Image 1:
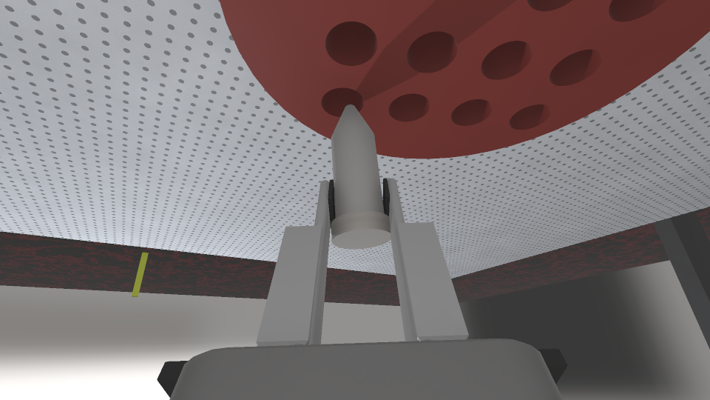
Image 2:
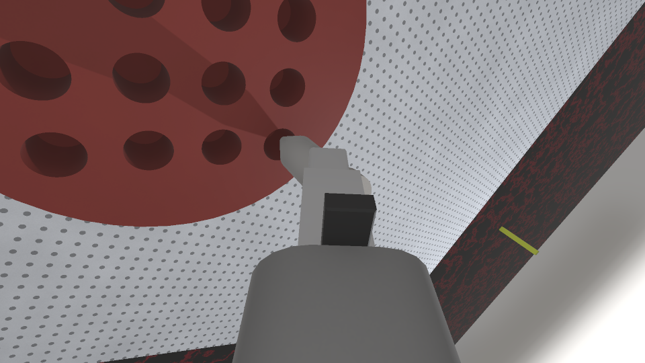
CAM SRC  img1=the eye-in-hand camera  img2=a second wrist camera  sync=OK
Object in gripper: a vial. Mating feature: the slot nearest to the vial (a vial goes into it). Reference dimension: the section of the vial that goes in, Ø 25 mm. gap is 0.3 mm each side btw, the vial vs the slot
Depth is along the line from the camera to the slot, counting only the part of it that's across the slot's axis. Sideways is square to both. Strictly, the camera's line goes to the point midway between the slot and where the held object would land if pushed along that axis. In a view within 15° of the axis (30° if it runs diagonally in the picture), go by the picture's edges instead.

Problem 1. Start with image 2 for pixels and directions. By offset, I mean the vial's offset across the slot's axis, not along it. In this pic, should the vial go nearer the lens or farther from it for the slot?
Farther

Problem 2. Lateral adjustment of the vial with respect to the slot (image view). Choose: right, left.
Left

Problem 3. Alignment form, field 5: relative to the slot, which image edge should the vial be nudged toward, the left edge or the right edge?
Left edge

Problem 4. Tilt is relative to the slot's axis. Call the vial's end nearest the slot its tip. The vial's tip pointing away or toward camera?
away

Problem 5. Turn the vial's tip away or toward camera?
toward
